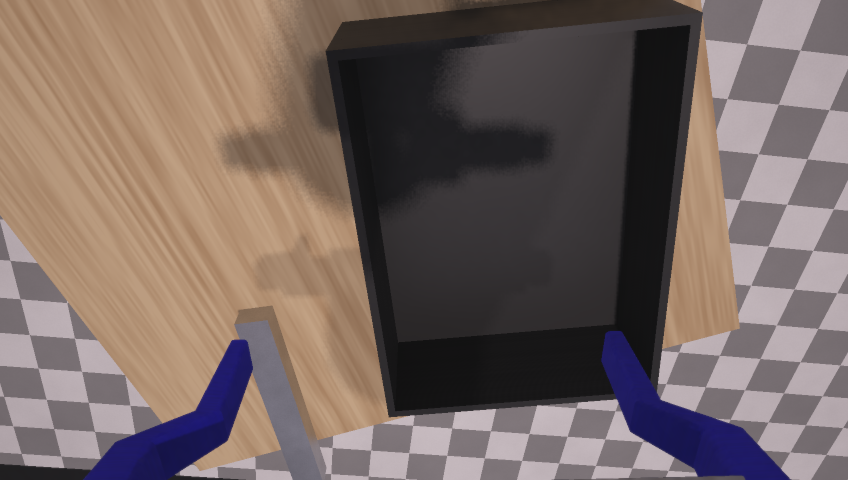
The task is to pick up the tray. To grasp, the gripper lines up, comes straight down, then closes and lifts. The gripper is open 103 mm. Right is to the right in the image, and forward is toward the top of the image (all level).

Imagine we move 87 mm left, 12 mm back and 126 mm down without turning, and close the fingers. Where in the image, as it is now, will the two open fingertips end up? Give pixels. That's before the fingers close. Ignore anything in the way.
(135, 202) and (349, 198)

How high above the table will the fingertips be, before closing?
30 mm

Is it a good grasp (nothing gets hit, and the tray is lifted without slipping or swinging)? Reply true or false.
false
